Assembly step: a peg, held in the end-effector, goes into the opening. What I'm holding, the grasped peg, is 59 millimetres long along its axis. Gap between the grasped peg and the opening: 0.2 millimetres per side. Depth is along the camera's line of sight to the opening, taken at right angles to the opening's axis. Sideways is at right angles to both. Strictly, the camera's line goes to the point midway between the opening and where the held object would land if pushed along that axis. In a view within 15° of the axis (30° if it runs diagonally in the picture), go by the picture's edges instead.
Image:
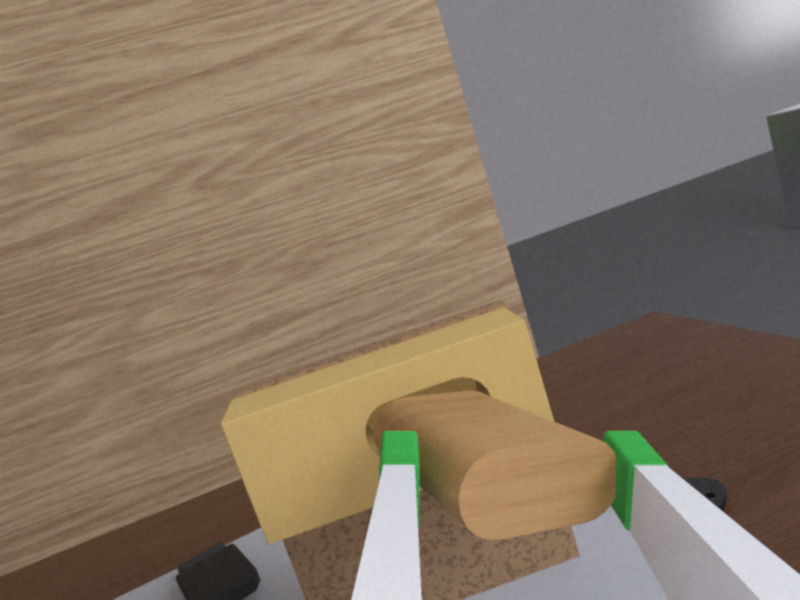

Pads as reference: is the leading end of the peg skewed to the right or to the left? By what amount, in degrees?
20° left
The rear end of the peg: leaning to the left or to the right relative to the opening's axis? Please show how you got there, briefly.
Leading end at (437, 425)
50 mm back along its center line: (522, 475)
If it were straight, that would be at (474, 500)
The difference has a component of 54.5 px to the right
At about 4.31 px/mm, that's 54.5 / 4.31 = 12.6 mm
Its rear end leans asin(12.6 / 50) = 15° that way, so its leading end points to the left
So: right
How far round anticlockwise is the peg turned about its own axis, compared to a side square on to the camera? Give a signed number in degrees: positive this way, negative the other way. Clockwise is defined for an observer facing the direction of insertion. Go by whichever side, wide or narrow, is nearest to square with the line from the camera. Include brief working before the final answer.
Across its leading end, its midline runs from (436, 393) to (438, 457)
Square to the camera, that would run from (453, 397) to (421, 454)
So it's rolled about 34° anticlockwise
So: 34
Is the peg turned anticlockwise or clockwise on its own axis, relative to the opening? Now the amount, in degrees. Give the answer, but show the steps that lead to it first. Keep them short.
Across its leading end, its midline runs from (436, 393) to (438, 457)
Matched to the opening, that would run from (427, 396) to (446, 454)
So it's rolled about 18° clockwise
So: 18° clockwise
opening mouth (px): (429, 419)
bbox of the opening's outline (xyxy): [365, 377, 492, 460]
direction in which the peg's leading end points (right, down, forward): [-0.34, -0.05, 0.94]
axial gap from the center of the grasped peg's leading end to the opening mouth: 6.2 mm
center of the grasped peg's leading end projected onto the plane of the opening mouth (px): (433, 418)
